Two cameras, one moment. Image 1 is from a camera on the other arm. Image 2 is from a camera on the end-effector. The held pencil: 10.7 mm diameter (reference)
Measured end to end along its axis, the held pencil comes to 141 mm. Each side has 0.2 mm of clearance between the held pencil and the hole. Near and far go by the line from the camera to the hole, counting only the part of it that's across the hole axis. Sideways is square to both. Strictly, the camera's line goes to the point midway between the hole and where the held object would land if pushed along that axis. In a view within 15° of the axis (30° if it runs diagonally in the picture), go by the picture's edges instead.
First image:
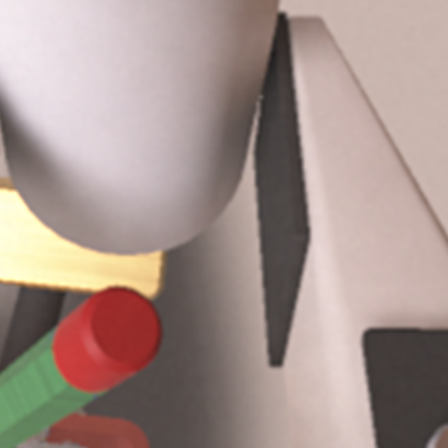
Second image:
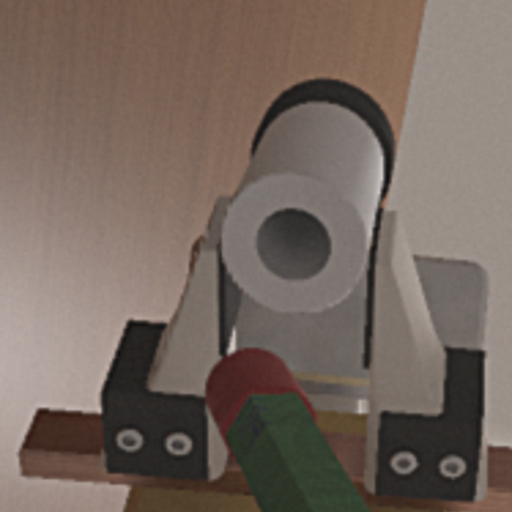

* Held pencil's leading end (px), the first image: [124, 326]
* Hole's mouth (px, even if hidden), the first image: [125, 140]
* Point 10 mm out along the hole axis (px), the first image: [125, 185]
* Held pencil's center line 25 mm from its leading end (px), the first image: [65, 369]
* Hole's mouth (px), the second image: [293, 245]
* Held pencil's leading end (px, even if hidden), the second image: [247, 387]
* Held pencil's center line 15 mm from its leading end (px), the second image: [274, 436]
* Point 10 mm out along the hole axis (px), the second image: [285, 267]
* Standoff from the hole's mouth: 48 mm
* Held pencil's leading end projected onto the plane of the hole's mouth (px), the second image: [291, 257]
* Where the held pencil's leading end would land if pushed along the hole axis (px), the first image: [127, 160]
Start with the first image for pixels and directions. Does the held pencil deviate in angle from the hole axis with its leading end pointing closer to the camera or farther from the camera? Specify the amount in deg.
3 degrees closer
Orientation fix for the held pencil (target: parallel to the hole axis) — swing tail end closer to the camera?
Yes
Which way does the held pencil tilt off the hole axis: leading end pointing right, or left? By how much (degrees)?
19 degrees right
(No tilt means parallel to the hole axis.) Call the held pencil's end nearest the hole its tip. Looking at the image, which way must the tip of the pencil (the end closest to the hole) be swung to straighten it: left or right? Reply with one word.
left
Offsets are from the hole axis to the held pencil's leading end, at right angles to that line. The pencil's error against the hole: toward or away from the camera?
Toward
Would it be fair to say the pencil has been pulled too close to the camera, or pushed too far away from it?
pulled
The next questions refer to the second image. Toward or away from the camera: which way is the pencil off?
Away from the camera
